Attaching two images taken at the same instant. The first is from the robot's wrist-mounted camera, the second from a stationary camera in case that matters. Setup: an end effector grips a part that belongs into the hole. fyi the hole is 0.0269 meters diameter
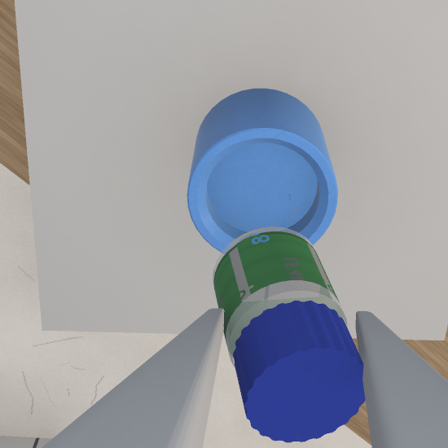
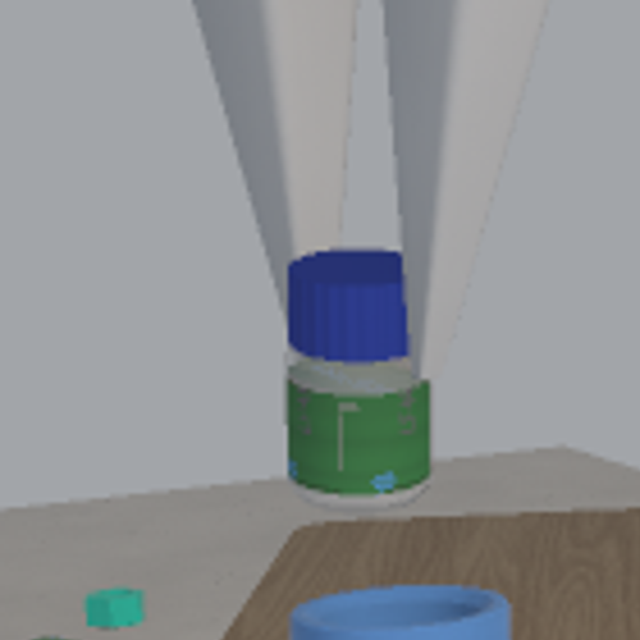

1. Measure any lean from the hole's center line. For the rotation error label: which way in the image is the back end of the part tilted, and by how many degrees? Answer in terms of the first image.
Right, 10°
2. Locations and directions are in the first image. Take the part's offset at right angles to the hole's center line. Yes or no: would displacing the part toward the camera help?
Yes
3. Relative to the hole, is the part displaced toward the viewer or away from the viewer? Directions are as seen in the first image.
Away from the viewer
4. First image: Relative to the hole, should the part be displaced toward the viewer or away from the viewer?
Toward the viewer
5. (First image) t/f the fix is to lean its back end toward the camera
true
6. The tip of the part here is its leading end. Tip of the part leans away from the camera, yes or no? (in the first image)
No
